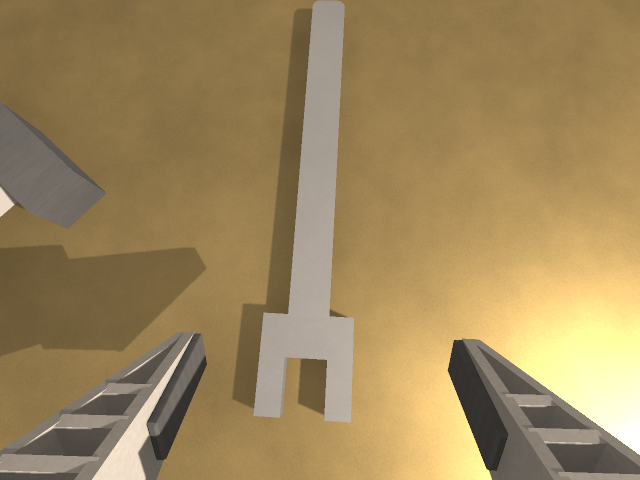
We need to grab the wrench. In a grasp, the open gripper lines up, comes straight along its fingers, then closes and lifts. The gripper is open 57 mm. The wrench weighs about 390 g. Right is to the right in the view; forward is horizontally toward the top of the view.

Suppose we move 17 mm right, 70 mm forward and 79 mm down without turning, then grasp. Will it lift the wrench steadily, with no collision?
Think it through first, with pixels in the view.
Open fingertips: (303, 197) and (418, 199)
Their height above the table: 6 mm
Way in: a finger hits the wrench at (296, 212).
Answer: No.

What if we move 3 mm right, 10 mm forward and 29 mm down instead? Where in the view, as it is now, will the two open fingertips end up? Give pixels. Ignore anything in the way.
(246, 314) and (426, 318)

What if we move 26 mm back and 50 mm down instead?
(245, 421) and (409, 426)
